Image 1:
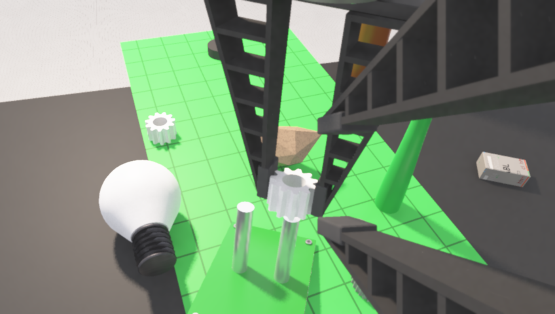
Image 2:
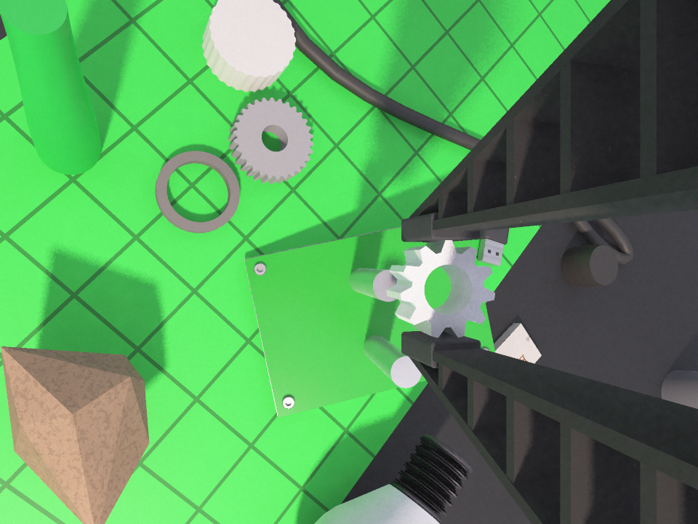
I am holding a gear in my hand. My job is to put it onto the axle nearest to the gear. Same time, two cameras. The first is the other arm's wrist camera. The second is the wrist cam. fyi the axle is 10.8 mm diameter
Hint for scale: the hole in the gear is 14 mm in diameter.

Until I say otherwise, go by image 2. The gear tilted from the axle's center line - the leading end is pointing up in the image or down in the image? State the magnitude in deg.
0 degrees
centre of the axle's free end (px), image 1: [291, 216]
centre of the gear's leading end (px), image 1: [289, 206]
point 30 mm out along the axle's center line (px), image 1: [299, 176]
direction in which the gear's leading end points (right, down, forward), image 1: [-0.12, 0.87, 0.48]
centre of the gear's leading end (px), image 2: [429, 286]
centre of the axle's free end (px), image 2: [388, 285]
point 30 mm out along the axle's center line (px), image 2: [412, 290]
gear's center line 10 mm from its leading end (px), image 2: [439, 288]
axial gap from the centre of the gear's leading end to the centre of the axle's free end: 14 mm
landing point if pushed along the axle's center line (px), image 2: [416, 284]
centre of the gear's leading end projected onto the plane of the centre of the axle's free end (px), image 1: [286, 225]
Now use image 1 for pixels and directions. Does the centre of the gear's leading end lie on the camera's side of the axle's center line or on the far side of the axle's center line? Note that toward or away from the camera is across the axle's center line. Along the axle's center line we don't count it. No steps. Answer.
camera's side
